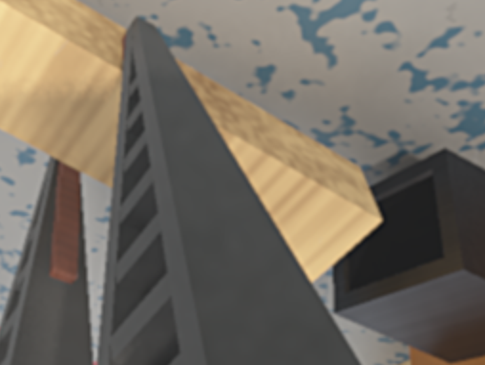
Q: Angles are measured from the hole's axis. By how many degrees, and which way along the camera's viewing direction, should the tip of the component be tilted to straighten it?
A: 3° away from the camera

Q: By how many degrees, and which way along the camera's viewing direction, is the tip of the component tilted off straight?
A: 3° toward the camera

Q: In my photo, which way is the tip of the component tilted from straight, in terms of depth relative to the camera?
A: Toward the camera

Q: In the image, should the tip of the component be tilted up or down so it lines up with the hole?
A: up

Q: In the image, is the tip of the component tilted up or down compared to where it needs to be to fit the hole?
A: down

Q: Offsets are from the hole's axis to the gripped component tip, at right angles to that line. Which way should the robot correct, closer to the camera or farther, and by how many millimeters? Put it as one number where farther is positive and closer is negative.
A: -5 mm

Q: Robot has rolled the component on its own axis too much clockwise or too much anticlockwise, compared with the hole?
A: anticlockwise

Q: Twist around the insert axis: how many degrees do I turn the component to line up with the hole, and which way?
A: 21°, clockwise

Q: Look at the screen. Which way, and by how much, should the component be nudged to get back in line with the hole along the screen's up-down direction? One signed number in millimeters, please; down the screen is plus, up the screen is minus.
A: -4 mm

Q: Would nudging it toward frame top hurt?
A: No

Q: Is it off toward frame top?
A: No
